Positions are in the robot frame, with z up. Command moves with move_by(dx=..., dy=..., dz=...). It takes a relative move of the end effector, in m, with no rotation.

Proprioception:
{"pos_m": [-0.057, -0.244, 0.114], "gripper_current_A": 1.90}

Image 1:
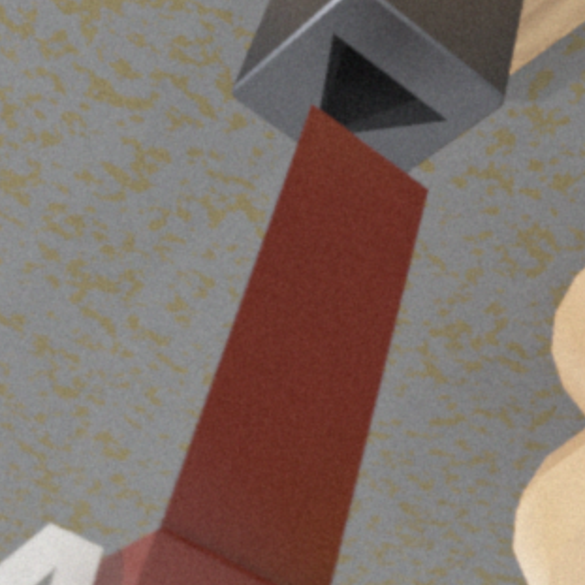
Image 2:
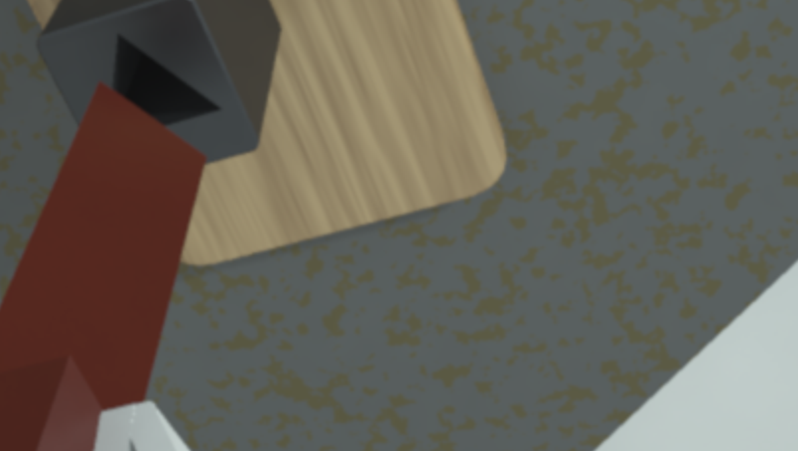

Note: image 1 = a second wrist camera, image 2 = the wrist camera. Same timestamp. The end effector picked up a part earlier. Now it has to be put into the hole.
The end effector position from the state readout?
[-0.057, -0.244, 0.114]
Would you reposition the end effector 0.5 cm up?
move_by(dx=0.000, dy=0.000, dz=0.005)
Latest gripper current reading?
1.90 A
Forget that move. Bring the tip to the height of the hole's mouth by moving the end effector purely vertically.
move_by(dx=0.000, dy=0.000, dz=-0.012)
